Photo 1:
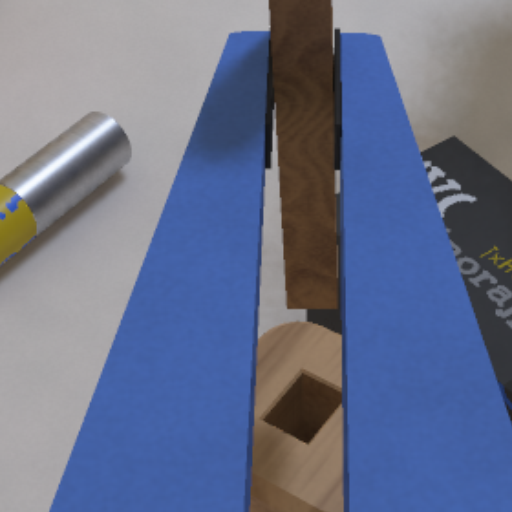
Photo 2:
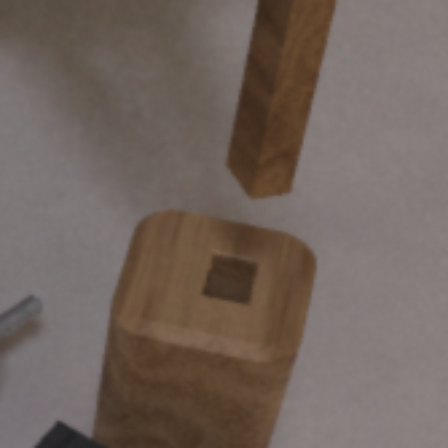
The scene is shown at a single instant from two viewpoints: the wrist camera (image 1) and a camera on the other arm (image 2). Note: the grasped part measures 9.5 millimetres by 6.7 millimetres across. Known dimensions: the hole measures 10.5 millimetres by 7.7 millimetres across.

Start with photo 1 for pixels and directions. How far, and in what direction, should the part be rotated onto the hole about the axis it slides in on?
32 degrees clockwise
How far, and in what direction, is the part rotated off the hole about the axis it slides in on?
32 degrees counterclockwise
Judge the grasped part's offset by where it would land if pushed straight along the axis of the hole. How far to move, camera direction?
2.1 mm toward the camera.
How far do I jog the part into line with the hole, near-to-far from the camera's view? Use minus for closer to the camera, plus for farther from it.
-2.1 mm
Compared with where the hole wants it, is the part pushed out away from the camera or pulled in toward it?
Pushed out
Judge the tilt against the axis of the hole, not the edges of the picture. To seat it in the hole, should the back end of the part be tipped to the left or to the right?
right
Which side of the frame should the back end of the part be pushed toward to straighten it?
Right
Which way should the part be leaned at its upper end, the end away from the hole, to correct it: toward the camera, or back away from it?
Back away from it
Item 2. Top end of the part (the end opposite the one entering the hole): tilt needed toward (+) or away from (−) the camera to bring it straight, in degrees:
-6°
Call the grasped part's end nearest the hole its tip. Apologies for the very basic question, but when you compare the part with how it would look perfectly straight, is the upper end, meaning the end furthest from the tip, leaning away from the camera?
No
